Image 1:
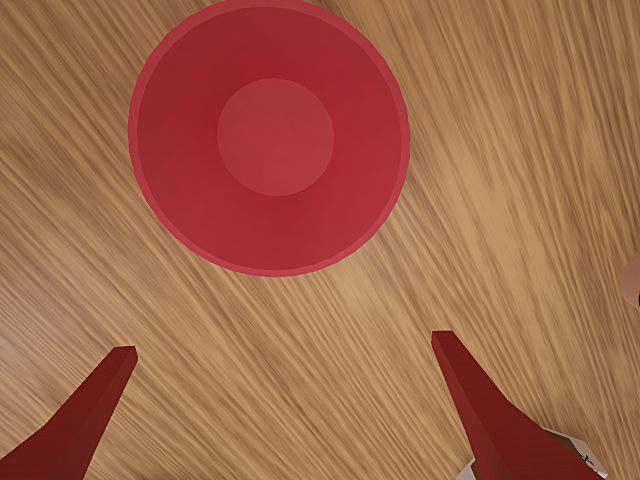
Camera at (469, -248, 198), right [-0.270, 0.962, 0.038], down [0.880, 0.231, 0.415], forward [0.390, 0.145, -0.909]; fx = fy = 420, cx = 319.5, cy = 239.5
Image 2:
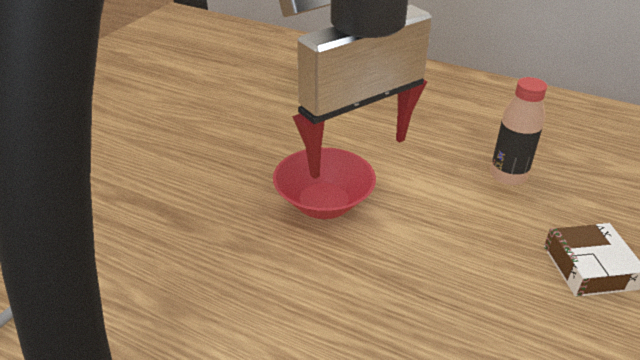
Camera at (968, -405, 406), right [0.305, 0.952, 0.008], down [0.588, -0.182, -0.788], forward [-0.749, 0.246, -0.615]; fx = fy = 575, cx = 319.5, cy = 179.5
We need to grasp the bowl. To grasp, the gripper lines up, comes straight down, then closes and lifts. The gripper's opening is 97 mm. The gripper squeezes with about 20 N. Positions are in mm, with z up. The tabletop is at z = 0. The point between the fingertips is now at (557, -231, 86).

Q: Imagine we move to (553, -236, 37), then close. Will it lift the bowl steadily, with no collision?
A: No
